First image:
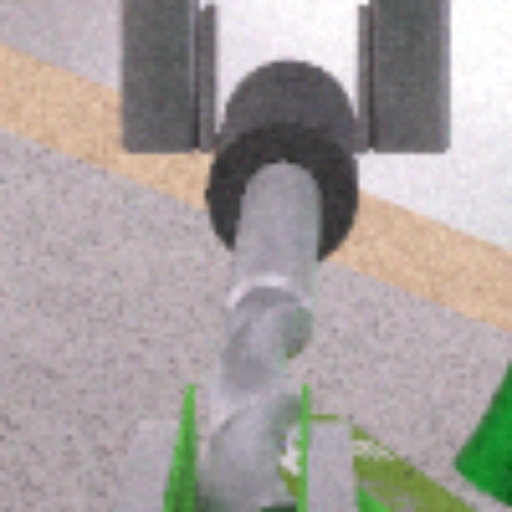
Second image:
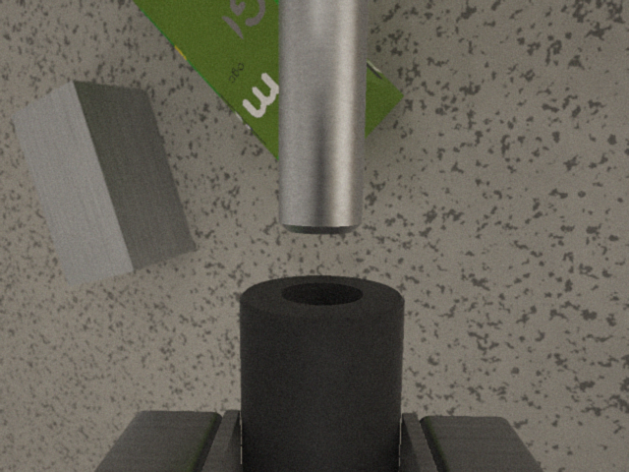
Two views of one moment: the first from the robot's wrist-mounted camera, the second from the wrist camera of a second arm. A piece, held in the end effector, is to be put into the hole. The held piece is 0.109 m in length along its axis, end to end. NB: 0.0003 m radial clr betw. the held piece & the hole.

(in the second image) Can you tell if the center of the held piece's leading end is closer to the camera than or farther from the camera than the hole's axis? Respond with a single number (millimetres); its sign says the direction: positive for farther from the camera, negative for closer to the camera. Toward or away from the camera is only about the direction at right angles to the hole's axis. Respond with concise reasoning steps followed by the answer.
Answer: The second image: leading end at (320, 230), hole at (321, 293)
The first image: leading end at (282, 197), hole at (282, 197)
Let g be the gap along the axis, d the offset away from the second image's camera, and s the offset to the right in the second image
s ≈ -0.3 mm
In the second image it looks 7.1 mm out along the axis: 0.96 g + 0.26 d = 7.1
In the first image it looks 0.0 mm out along the axis: 0.26 g + 0.96 d + 0.1 s = 0.0
Solving: g = 8.0 mm, d = -2.1 mm
Answer: -2.1

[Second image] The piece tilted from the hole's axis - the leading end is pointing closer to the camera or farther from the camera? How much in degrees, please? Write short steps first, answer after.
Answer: If it were straight, the piece would be seen about 83° from end-on
It's seen about 83° from end-on
Its rear end leans 83 - 83 = 0°
Answer: 0 deg

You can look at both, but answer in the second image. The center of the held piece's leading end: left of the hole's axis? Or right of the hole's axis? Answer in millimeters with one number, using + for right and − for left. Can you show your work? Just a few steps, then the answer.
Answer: Leading end at (320, 230), hole at (321, 293)
Gap along the axis ≈ 8.0 mm
Pushed straight in, it lands at (319, 297)
Its miss has a component of 2.3 px left
Scale that way ≈ 8.34 px/mm
Offset = 2.3 / 8.34 = 0.3 mm
Answer: -0.3

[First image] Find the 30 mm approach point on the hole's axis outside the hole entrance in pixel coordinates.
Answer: (275, 264)

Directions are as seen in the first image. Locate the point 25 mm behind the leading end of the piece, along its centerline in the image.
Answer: (276, 254)

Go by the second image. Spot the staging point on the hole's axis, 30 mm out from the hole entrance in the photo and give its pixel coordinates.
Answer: (324, 34)

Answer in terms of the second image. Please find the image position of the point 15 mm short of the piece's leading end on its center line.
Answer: (322, 95)

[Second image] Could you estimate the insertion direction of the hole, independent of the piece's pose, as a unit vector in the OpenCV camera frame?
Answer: [-0.01, 0.99, 0.14]

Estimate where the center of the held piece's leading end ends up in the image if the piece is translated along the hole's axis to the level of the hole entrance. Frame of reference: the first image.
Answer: (284, 181)

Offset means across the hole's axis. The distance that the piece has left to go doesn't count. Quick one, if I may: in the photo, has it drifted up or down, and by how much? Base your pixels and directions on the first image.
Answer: Up, 2.1 mm

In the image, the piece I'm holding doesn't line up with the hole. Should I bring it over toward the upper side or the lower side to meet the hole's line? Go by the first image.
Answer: lower
